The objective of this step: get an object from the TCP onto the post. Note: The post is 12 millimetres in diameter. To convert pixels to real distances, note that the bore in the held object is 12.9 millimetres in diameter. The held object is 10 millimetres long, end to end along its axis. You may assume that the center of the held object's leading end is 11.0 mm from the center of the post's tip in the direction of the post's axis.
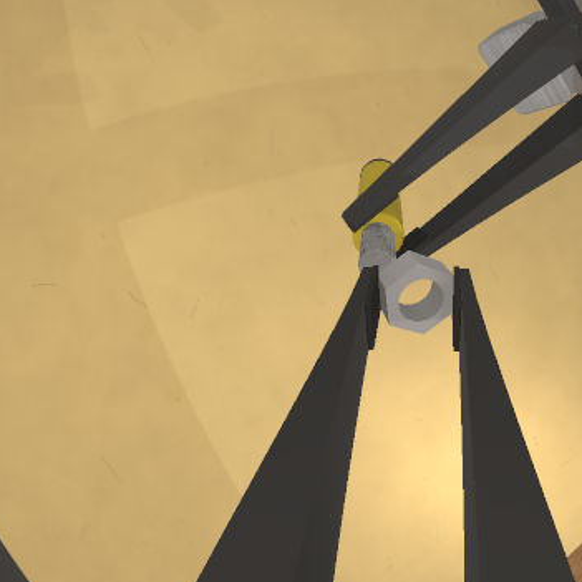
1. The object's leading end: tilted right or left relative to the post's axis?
left
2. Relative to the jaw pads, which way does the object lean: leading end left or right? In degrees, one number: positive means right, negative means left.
-19
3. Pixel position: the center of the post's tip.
(377, 266)
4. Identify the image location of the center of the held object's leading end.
(410, 284)
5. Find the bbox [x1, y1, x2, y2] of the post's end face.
[358, 250, 395, 282]
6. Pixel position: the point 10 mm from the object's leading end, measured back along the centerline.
(421, 300)
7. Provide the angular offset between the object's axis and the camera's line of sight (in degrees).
31
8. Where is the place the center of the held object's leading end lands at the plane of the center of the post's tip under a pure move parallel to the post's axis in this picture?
(409, 266)
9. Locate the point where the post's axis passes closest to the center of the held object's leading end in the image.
(376, 284)
